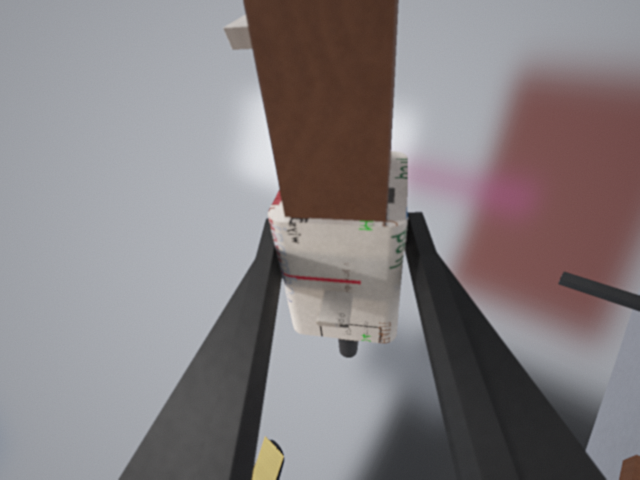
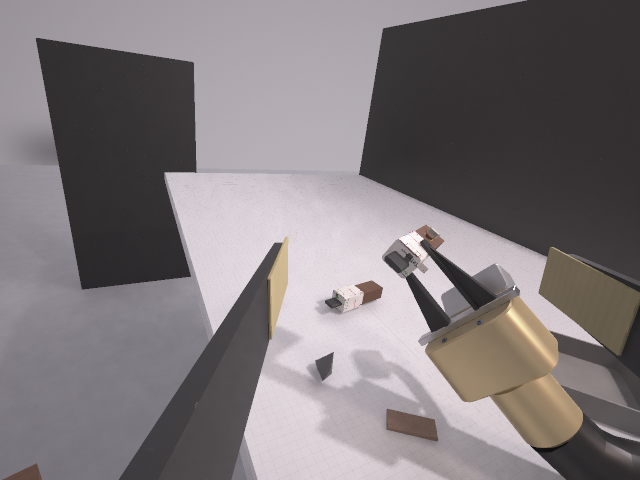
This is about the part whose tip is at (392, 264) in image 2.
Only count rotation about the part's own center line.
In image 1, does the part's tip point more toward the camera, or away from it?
away
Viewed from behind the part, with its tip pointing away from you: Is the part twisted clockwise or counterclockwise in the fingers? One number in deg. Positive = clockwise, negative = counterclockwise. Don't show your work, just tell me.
9
